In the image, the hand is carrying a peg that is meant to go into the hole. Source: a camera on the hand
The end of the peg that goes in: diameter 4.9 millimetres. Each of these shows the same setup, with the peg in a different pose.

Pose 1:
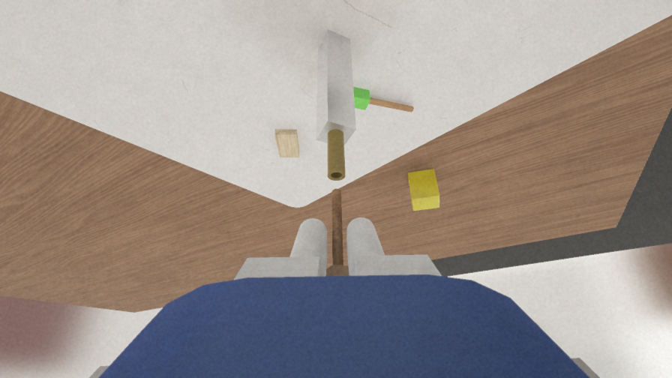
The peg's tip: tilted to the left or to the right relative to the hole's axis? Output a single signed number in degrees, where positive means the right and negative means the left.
0
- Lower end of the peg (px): (336, 190)
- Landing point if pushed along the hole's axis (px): (336, 175)
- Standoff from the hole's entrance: 8.6 mm

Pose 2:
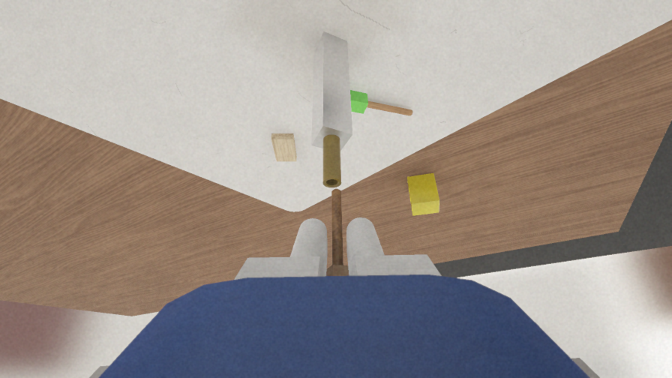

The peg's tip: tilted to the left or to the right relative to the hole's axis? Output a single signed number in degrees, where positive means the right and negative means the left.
0
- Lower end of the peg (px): (336, 190)
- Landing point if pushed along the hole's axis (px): (336, 186)
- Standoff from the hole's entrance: 2.2 mm

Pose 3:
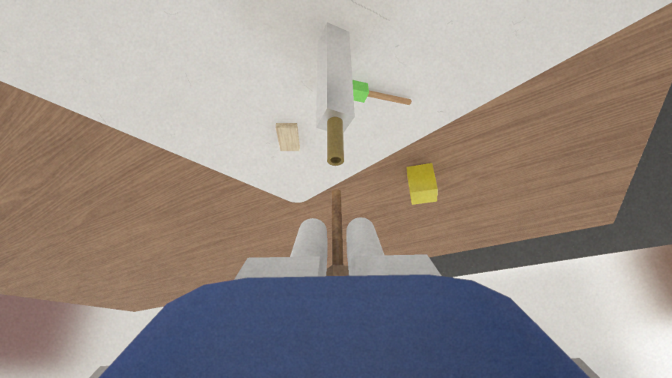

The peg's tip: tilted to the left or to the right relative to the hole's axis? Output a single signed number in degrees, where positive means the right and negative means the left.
0
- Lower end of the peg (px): (336, 190)
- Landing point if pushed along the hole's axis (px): (335, 160)
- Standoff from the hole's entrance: 18.8 mm

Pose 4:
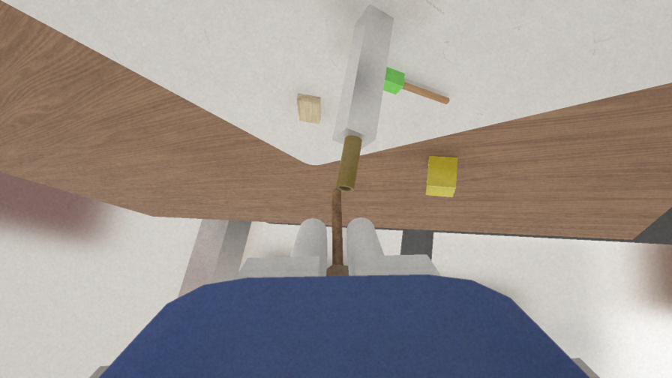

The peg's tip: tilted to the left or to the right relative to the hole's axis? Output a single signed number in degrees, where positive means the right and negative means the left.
-10
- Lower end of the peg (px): (336, 190)
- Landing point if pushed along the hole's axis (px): (336, 188)
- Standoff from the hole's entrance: 1.1 mm

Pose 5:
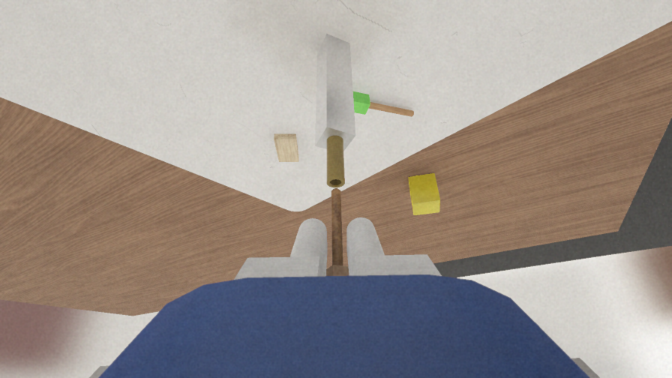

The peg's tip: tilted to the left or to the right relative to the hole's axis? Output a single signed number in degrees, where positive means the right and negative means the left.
0
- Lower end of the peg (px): (335, 189)
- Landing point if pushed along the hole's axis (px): (335, 183)
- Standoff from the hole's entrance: 3.9 mm

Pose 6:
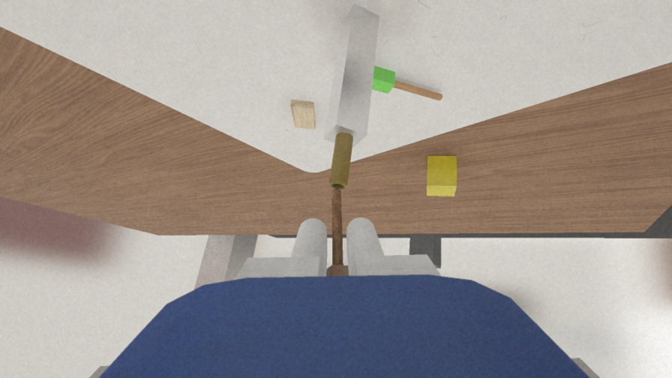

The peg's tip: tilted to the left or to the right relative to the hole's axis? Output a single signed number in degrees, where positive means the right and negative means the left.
-8
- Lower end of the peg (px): (336, 190)
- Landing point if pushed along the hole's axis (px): (336, 189)
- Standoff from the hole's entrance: 0.5 mm
